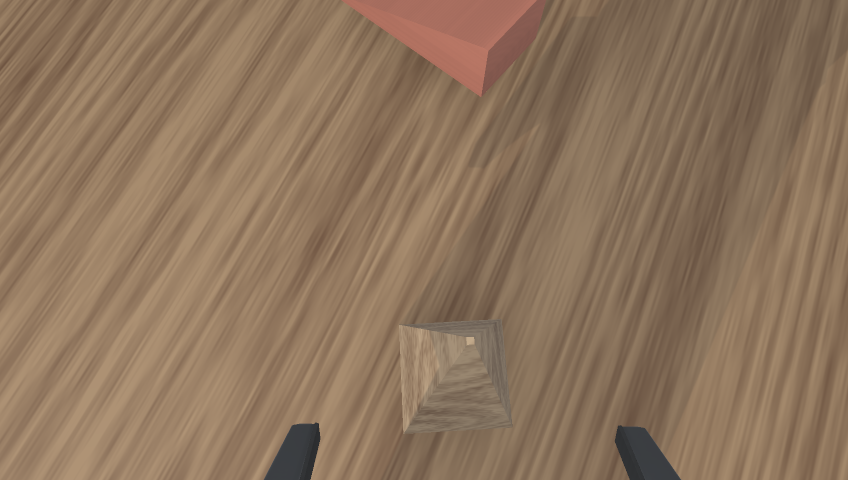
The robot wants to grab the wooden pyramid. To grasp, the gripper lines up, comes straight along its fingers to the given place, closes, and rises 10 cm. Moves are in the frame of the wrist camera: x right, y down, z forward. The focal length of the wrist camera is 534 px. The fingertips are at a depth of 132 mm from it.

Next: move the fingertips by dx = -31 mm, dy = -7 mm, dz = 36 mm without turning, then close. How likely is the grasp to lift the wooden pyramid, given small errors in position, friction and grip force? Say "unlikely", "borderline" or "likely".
unlikely
